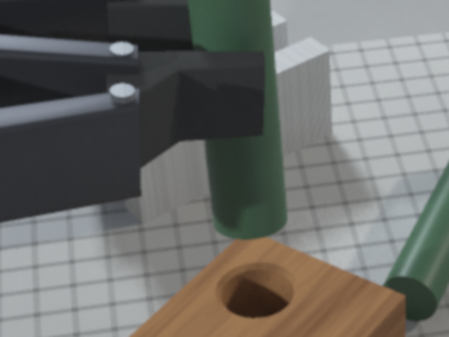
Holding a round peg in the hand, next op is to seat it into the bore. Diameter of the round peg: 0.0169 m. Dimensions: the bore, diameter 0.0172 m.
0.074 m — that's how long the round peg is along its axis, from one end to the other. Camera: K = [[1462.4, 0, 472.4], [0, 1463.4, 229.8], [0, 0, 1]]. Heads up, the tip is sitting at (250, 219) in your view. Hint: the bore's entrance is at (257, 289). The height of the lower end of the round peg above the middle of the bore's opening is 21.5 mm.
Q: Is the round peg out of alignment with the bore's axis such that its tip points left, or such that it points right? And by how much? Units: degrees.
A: 0 deg
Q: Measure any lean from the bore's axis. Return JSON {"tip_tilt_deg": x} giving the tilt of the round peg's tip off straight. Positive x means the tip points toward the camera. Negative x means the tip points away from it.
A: {"tip_tilt_deg": 8}
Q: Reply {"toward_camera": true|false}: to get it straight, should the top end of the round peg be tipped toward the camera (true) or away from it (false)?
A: {"toward_camera": true}
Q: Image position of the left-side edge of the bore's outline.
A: (220, 293)
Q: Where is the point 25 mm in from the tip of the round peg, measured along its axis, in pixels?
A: (241, 122)
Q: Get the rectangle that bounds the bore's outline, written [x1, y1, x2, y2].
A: [220, 265, 293, 314]
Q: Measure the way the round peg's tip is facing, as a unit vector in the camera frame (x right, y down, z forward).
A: [0.00, 0.85, 0.53]
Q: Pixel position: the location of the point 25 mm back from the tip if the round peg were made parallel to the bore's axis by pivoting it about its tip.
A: (242, 131)
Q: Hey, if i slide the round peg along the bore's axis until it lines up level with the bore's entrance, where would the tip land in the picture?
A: (256, 289)
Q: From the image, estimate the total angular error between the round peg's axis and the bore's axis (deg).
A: 8 deg
